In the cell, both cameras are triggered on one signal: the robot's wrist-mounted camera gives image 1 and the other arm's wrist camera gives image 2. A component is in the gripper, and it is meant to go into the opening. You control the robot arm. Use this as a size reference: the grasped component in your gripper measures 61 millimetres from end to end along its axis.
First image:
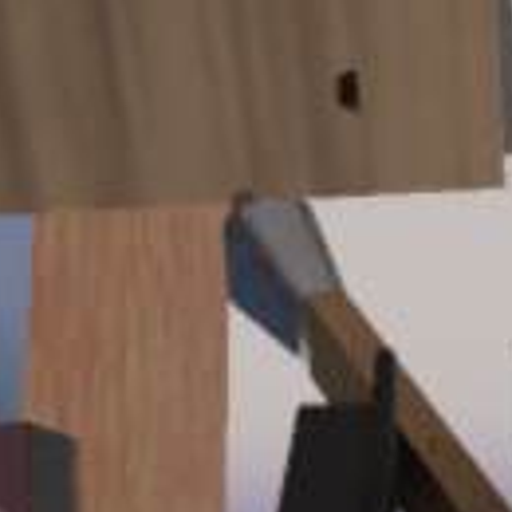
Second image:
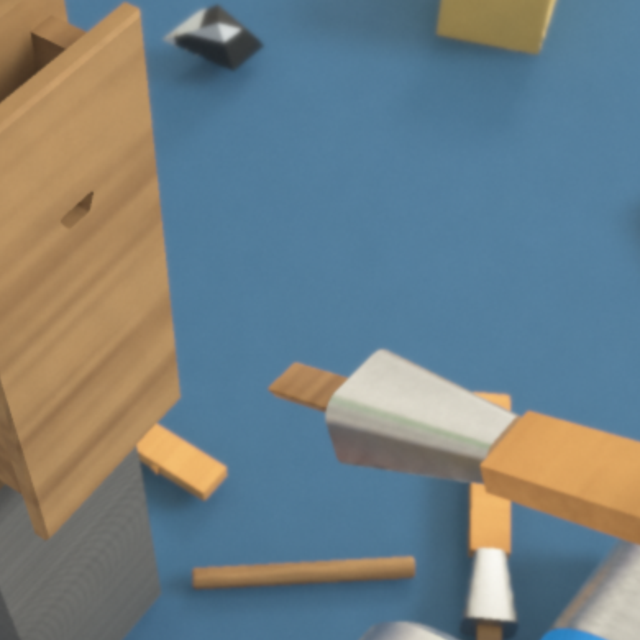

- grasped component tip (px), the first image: x=239, y=210
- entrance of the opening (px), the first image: x=347, y=91
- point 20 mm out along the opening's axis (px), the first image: x=336, y=182
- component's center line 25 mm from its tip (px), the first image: x=326, y=332
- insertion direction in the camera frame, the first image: [0.00, -0.53, 0.85]
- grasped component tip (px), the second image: x=283, y=381
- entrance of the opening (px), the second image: x=78, y=212
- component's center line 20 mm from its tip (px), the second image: x=456, y=435
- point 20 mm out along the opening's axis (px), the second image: x=244, y=303
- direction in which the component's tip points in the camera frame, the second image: [-0.72, -0.27, 0.64]
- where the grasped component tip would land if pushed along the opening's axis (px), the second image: x=89, y=271
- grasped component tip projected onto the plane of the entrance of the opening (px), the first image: x=264, y=96
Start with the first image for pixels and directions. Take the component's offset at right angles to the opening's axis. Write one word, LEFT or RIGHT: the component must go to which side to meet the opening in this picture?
RIGHT
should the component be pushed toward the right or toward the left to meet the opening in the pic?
toward the right
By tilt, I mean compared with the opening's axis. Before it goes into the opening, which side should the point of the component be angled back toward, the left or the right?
It should be angled back toward the right.
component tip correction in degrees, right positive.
21
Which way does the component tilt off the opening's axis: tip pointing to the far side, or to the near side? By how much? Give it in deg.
far side, 8°
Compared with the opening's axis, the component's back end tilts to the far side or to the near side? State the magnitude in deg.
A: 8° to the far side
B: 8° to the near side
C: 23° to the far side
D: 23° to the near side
B
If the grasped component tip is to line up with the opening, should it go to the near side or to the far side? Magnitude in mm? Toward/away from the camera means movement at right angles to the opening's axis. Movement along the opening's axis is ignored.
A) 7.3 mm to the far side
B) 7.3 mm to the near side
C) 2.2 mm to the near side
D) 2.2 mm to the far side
C
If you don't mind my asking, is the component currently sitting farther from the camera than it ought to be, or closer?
farther
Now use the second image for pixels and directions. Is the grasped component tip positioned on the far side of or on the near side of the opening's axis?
far side
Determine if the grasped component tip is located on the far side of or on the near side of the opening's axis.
far side
